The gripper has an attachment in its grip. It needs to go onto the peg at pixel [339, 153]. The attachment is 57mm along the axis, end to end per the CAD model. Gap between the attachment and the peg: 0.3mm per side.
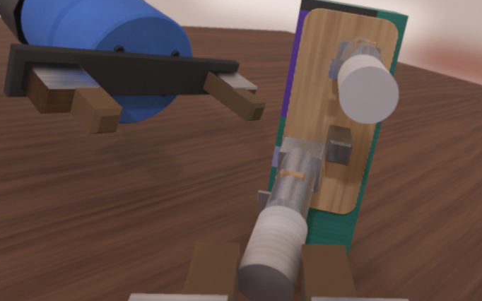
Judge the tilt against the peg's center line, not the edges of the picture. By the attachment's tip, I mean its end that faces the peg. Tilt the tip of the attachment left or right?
Left
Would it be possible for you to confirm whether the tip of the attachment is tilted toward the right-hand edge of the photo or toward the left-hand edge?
It is tilted toward the right-hand edge.
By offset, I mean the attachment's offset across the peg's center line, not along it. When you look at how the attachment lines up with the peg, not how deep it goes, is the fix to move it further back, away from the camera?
No
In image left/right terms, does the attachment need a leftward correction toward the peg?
No
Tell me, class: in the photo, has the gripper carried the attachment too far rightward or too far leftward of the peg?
It has carried it too far leftward.
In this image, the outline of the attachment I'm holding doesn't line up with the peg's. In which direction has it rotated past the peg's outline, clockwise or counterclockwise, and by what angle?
Counterclockwise, 5°.
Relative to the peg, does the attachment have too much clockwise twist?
No.
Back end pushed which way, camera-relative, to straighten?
Toward the camera.
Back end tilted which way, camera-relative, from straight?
Away from the camera.
